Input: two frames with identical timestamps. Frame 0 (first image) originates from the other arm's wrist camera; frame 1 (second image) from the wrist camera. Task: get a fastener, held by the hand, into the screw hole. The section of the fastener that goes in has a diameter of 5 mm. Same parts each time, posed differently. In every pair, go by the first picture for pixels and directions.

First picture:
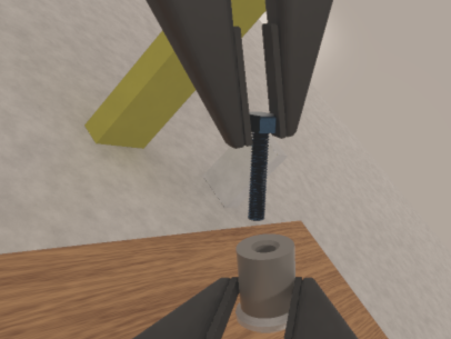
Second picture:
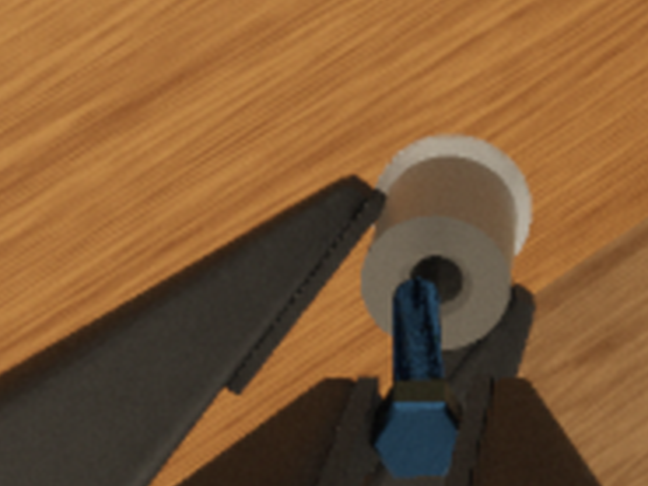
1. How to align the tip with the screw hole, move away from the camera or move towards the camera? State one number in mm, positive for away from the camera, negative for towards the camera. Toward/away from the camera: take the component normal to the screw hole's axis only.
-1.5

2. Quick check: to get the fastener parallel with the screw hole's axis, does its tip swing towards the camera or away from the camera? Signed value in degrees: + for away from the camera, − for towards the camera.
3.1

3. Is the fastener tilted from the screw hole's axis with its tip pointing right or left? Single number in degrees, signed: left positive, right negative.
6.0

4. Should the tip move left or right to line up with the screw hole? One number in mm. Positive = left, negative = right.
-2.2
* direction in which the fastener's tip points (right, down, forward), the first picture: [-0.10, 0.96, 0.26]

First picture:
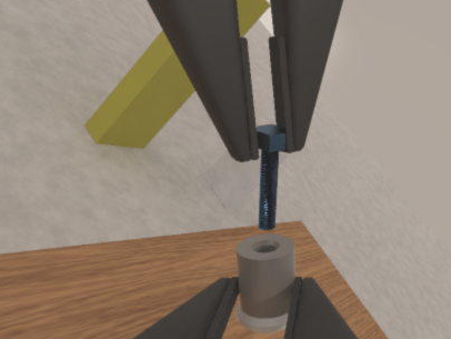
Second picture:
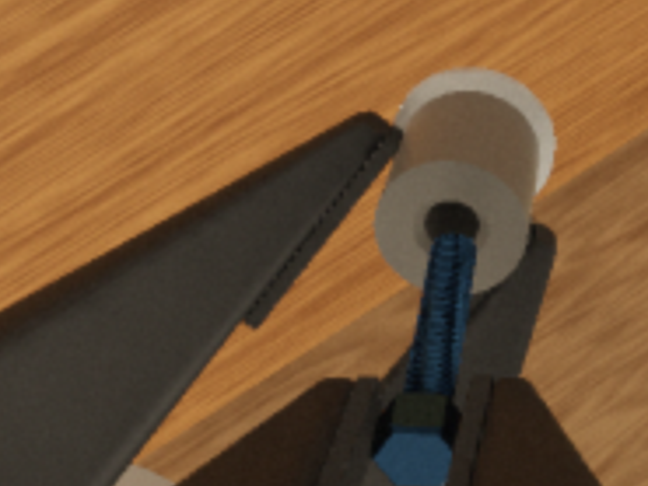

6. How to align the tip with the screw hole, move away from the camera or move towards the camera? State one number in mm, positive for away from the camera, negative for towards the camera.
-1.2

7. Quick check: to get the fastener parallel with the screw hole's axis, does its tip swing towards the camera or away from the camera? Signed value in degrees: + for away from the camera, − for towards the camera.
-8.8

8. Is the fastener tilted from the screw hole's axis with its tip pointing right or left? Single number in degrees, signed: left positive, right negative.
4.7

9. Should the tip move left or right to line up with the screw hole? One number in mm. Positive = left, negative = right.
0.7
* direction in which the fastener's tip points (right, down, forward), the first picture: [-0.11, 0.88, 0.46]
